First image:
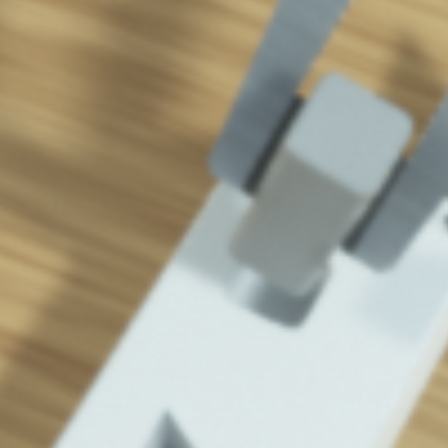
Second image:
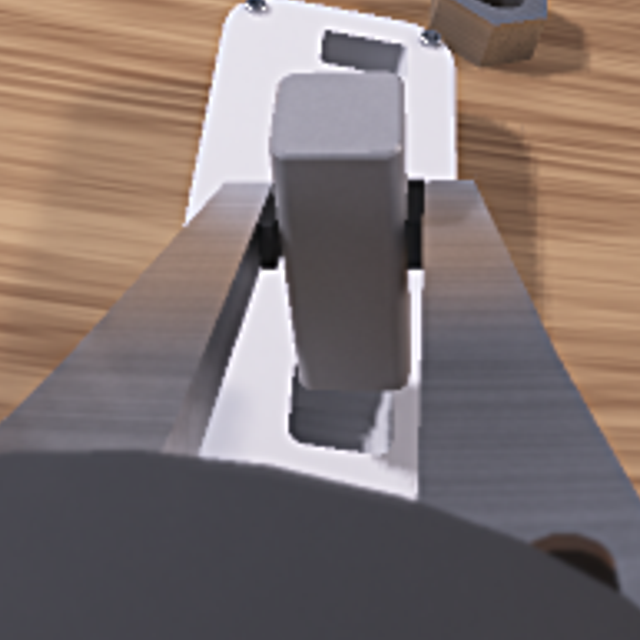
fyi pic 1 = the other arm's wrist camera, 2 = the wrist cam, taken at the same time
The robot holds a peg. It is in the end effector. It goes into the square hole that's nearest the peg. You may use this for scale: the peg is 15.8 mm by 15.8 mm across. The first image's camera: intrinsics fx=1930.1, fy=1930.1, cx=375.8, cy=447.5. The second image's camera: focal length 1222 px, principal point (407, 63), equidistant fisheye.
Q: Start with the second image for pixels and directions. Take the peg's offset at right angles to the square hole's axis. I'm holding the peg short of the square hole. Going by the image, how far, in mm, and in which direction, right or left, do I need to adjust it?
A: 0.8 mm, right
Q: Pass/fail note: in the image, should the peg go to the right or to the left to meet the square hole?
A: To the right
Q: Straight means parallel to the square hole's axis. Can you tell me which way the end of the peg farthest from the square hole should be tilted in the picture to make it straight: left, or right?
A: Right
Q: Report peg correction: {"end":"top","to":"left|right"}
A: {"end":"top","to":"right"}
